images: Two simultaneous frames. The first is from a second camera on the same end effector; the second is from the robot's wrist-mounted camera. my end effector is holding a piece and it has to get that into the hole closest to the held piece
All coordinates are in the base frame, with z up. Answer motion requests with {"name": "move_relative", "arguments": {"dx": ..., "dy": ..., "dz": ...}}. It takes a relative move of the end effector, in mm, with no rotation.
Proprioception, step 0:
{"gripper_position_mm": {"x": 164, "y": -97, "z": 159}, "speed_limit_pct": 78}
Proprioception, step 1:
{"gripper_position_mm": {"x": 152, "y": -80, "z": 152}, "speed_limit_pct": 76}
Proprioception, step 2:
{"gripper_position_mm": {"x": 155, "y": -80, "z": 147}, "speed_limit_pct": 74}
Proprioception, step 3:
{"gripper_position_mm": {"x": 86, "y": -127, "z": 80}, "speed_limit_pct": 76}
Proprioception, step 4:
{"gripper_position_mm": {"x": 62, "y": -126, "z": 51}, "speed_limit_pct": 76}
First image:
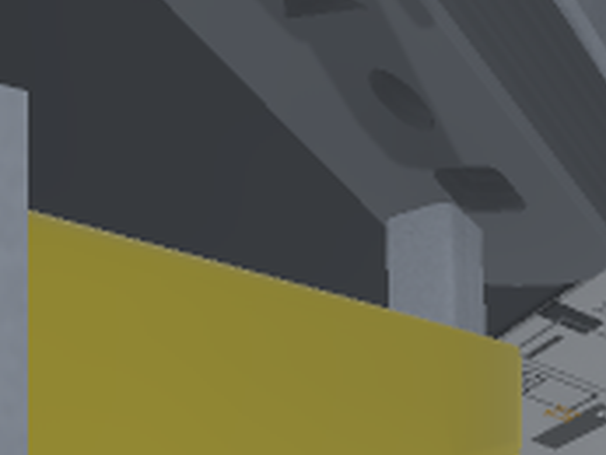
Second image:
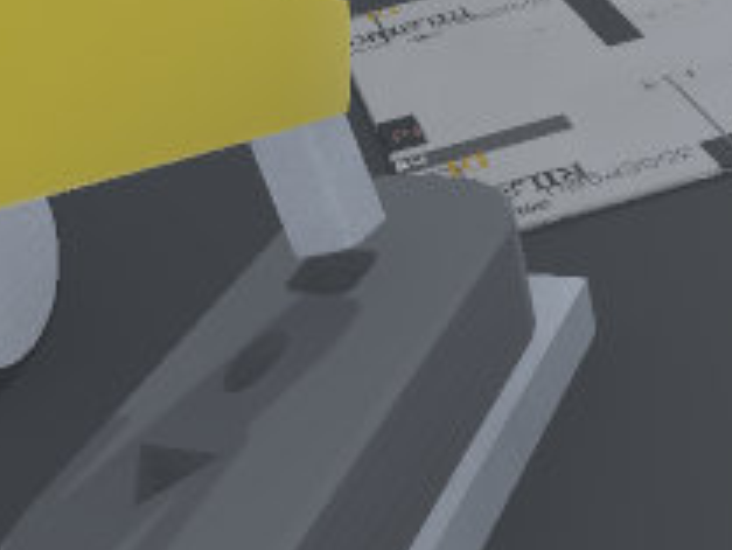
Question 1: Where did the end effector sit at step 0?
{"x": 164, "y": -97, "z": 159}
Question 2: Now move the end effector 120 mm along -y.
{"name": "move_relative", "arguments": {"dx": 0, "dy": -120, "dz": 0}}
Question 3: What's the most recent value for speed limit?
76%
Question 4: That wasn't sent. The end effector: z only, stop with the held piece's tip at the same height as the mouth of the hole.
{"name": "move_relative", "arguments": {"dx": 0, "dy": 0, "dz": -6}}
